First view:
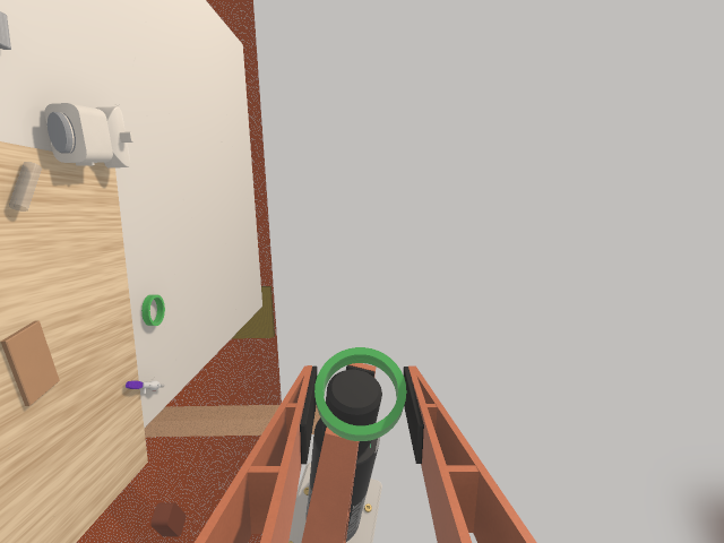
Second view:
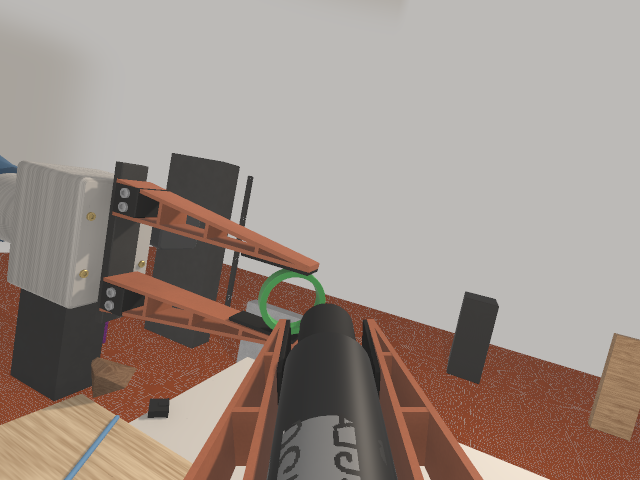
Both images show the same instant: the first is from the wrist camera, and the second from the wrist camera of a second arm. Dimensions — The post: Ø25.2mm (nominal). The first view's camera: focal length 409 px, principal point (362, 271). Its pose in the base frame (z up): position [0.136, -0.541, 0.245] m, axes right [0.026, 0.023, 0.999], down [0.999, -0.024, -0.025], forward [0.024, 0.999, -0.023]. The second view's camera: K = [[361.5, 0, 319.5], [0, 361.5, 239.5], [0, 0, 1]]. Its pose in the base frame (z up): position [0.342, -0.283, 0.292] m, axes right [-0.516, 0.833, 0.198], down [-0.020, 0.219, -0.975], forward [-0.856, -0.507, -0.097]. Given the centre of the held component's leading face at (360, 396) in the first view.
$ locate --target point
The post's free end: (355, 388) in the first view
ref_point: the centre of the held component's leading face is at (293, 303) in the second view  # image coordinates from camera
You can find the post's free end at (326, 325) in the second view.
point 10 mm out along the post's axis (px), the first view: (357, 373)
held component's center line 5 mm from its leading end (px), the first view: (360, 390)
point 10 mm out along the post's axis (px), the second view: (326, 316)
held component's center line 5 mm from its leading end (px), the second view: (291, 300)
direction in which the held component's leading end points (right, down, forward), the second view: [0.29, 0.21, -0.94]
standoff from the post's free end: 16.4 mm
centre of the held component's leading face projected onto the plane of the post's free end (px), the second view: (291, 318)
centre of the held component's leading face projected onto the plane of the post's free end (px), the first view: (355, 421)

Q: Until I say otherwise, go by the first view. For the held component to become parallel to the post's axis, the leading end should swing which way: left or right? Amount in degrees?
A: 3.4° left

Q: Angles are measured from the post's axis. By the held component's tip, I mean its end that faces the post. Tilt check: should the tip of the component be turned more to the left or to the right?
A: left

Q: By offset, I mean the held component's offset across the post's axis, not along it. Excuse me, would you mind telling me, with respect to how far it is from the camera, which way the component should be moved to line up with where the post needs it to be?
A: Farther from the camera

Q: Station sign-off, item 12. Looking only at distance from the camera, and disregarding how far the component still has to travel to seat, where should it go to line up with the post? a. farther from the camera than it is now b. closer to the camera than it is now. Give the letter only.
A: a

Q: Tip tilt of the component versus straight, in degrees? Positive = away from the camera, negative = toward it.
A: +16.5°

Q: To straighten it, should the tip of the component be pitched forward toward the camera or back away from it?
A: The tip should be pitched forward toward the camera.
